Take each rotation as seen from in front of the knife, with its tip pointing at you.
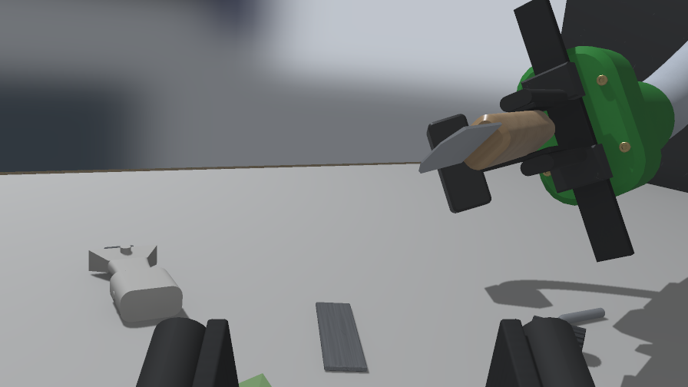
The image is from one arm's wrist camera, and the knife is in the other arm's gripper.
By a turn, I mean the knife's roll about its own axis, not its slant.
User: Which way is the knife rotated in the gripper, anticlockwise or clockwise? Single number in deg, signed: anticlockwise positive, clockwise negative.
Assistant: 23
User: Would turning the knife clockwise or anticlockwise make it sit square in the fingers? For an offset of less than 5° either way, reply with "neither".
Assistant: clockwise
